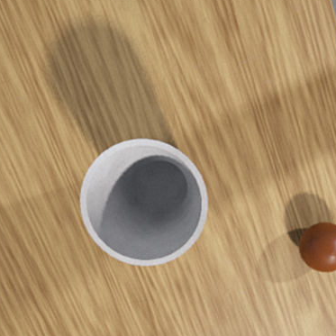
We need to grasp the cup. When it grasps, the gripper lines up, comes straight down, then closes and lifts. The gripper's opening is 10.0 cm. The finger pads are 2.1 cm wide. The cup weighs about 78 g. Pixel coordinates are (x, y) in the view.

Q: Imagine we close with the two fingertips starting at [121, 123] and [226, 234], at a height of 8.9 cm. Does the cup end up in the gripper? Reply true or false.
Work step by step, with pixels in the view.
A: Way in: clear.
The fingers overlap it by 2.4 cm from their tips.
Width at the pads: 7.1 cm
Once gripped, the pads press on it about 20° from head-on.
Weight: about 78 g
Center of mass: [154, 193], 2.3 cm horizontally from the middle of where it's gripped
The pads can hold that.
Answer: true
